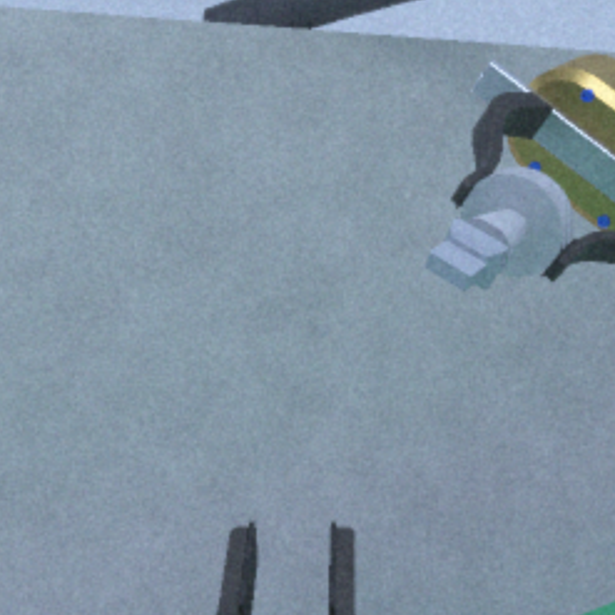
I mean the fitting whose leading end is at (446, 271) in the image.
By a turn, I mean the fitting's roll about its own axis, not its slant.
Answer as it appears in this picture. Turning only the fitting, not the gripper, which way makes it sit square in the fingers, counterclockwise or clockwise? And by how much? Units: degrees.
11 degrees clockwise
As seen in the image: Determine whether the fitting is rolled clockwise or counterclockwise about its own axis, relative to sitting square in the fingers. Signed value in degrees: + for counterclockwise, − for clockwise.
11
